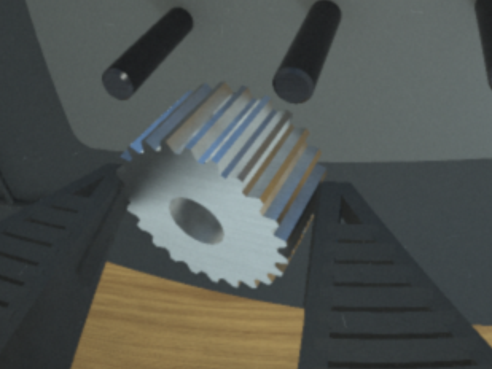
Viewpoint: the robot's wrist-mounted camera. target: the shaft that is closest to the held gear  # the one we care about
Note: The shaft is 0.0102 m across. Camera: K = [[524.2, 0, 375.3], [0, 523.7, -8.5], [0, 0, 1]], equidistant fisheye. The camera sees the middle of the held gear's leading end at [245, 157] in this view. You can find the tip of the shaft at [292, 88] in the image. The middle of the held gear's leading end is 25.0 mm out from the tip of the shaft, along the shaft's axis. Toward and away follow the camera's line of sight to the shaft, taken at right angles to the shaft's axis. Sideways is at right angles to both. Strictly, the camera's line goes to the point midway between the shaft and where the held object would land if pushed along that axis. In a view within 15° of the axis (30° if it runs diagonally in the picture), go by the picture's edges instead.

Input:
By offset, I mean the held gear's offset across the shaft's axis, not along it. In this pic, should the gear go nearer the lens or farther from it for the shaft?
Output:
Nearer
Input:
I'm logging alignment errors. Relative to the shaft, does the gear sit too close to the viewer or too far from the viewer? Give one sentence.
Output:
It sits too far from the viewer.
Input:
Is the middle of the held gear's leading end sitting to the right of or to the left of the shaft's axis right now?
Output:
Left
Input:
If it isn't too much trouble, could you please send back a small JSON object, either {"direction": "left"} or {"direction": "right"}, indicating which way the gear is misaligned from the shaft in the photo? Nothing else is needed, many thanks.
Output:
{"direction": "left"}
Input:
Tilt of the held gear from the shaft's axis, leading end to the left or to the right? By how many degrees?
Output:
Right, 9 deg
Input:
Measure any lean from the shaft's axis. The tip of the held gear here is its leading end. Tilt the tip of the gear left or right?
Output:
Left
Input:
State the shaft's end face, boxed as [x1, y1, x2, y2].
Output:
[275, 73, 308, 102]
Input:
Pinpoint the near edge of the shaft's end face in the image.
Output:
[298, 75]
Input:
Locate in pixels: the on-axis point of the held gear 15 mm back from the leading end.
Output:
[208, 205]
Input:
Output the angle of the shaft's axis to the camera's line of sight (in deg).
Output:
35 deg
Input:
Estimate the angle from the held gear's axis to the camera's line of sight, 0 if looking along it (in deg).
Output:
49 deg
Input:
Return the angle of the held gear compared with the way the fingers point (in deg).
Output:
16 deg
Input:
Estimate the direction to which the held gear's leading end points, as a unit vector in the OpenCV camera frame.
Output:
[0.26, -0.35, 0.90]
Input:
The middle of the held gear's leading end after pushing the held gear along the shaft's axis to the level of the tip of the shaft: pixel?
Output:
[277, 91]
